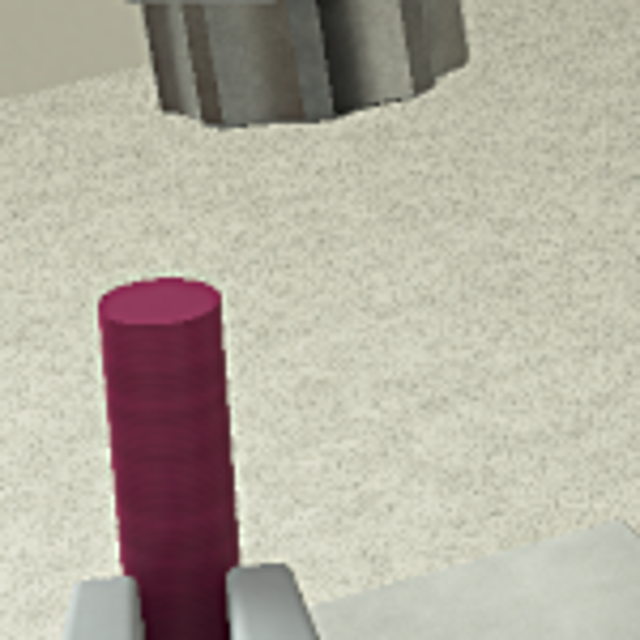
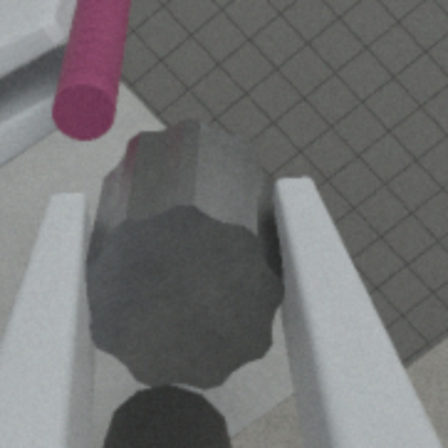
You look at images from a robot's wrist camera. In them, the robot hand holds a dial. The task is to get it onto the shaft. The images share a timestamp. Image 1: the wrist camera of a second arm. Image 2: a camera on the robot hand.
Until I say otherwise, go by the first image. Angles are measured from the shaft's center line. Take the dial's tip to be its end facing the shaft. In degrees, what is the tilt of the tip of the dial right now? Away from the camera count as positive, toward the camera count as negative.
-1.7°

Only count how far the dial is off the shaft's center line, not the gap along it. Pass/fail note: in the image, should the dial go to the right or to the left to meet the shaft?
To the left

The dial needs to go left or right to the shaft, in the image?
Left

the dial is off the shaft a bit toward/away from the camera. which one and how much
away, 9.6 mm

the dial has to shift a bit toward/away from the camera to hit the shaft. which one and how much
toward, 9.6 mm

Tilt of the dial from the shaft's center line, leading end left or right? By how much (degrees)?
Right, 5.5 deg

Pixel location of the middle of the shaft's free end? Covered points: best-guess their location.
(159, 300)

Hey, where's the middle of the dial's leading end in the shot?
(313, 80)

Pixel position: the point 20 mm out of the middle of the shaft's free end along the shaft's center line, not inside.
(134, 9)

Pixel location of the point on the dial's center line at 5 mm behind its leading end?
(301, 10)

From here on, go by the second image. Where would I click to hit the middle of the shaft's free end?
(83, 112)

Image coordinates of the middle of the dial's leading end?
(189, 201)

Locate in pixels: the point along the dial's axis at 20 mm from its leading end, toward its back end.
(182, 289)

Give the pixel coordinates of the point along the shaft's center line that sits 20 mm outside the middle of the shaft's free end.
(67, 199)

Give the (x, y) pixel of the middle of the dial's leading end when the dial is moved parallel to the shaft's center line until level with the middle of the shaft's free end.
(191, 151)

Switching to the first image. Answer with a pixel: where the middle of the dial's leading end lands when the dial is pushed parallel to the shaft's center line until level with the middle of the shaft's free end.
(323, 238)
